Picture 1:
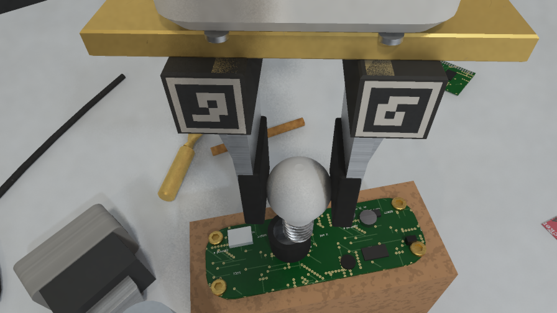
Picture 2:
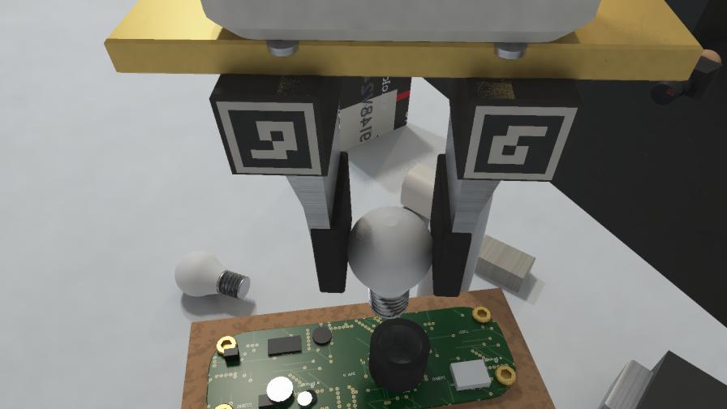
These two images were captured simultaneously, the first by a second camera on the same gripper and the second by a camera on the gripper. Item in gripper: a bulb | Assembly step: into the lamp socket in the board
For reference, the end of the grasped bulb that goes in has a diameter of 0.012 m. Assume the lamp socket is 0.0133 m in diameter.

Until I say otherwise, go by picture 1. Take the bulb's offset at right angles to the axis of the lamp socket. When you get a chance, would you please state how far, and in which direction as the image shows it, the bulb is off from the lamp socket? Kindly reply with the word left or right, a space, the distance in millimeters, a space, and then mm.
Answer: right 4 mm
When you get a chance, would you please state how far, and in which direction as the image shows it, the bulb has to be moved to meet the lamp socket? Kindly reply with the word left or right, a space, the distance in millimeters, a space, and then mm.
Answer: left 4 mm
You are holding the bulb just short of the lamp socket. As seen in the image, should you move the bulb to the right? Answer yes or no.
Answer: No
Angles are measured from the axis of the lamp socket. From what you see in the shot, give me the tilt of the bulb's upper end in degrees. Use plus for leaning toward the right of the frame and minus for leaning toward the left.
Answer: 3.6°
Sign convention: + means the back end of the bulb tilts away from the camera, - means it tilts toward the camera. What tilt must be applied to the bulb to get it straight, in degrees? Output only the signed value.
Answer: -4.3
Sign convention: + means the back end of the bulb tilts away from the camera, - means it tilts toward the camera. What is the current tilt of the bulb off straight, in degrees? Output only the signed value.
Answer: +4.3
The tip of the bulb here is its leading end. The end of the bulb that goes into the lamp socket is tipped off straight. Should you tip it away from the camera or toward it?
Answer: away
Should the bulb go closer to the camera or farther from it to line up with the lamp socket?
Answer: Farther
